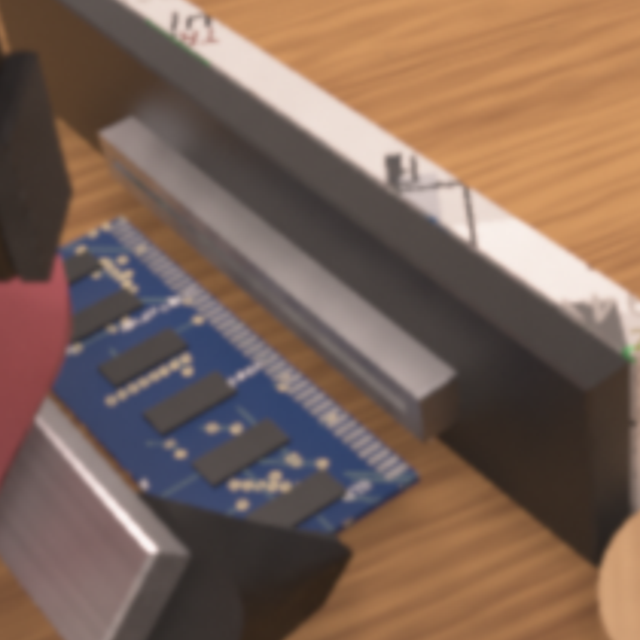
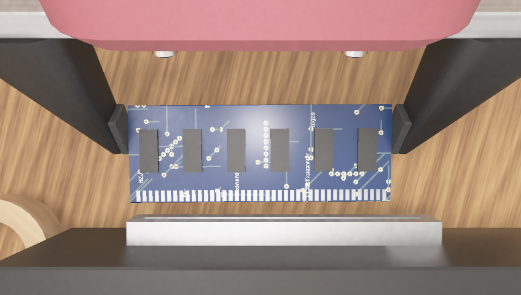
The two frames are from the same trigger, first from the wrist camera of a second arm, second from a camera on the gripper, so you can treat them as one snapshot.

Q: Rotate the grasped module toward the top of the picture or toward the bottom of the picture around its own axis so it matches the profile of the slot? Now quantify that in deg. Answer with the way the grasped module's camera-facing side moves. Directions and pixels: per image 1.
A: 0 deg
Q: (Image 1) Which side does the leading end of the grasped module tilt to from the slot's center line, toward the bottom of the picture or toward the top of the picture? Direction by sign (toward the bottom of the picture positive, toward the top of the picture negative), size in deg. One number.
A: 1
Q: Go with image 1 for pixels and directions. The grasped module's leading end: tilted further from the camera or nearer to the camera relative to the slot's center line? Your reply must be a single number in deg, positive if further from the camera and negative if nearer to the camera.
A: 2
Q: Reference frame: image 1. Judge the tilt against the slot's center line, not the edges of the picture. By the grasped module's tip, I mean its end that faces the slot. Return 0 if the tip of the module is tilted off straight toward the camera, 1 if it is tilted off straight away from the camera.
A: 1
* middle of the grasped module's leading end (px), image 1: (253, 334)
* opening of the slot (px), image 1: (241, 271)
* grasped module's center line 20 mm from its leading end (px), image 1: (149, 393)
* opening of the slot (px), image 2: (282, 217)
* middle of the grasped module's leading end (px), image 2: (260, 201)
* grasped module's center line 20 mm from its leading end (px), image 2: (259, 140)
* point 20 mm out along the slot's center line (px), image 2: (283, 152)
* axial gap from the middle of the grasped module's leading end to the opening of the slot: 3.7 mm
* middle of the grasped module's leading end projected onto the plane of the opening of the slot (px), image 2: (260, 212)
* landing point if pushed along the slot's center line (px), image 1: (272, 323)
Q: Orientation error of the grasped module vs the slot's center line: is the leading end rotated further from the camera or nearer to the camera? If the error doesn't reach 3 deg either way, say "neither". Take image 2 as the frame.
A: neither
